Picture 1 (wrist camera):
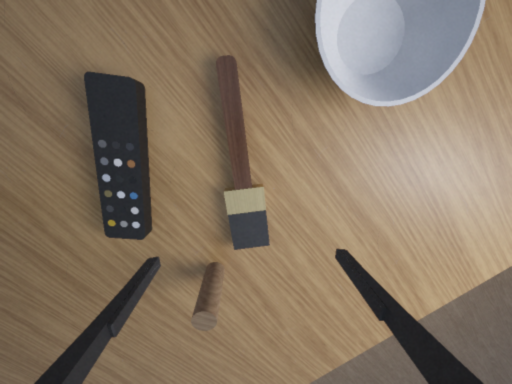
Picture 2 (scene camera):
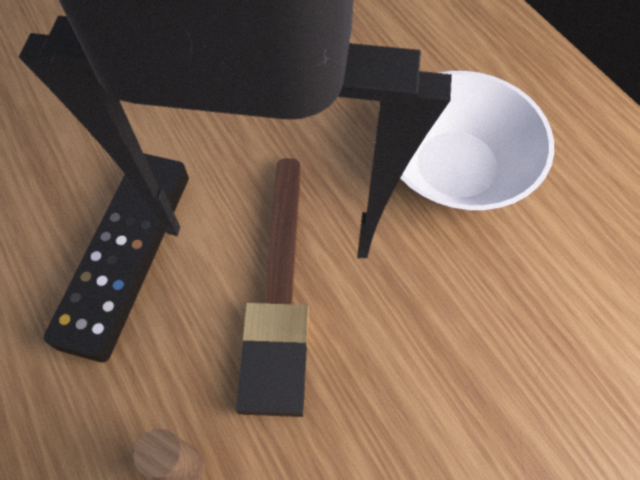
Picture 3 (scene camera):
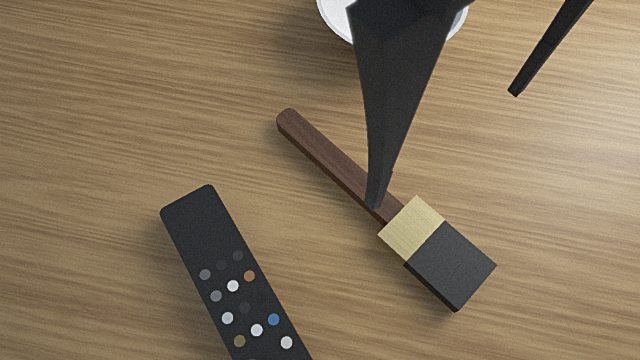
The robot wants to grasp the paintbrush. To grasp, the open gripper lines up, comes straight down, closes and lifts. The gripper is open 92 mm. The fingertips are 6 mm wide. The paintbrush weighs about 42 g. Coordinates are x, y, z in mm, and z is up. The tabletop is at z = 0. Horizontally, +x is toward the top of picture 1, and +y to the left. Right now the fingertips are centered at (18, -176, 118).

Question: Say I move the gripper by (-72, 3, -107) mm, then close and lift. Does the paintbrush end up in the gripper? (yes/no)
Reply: no

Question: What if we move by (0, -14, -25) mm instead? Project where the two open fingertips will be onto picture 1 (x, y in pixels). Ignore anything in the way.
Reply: (198, 235) and (339, 229)

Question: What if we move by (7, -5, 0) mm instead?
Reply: (169, 248) and (346, 241)
